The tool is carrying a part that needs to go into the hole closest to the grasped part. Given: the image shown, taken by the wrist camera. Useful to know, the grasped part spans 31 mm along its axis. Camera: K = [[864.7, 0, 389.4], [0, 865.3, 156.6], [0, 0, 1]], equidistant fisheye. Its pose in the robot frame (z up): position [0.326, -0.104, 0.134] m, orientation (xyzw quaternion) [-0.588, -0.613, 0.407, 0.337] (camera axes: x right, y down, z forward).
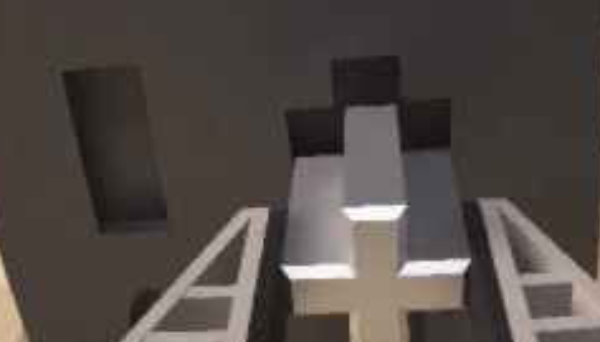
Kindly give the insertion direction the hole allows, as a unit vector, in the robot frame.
[-0.99, -0.12, 0.00]
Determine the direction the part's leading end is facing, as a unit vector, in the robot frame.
[-0.99, -0.12, 0.00]
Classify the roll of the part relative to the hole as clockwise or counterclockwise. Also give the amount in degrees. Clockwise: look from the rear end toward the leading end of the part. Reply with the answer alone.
2° clockwise
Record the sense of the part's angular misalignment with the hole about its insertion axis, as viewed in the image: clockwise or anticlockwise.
clockwise
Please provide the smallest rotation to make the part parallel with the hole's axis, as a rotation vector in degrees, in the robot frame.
[0, 0, 0]
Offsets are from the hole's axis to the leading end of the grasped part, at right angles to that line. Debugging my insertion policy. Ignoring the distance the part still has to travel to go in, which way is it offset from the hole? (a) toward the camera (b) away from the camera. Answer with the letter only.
b
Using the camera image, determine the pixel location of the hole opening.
(370, 134)
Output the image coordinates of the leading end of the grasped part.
(372, 172)
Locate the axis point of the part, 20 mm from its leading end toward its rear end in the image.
(375, 243)
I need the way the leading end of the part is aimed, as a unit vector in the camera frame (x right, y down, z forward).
[-0.03, -0.44, 0.90]
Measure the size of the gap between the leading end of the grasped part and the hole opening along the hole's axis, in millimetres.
7
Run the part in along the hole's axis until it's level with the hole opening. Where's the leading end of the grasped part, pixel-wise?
(372, 151)
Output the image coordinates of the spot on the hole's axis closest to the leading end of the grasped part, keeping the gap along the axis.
(371, 154)
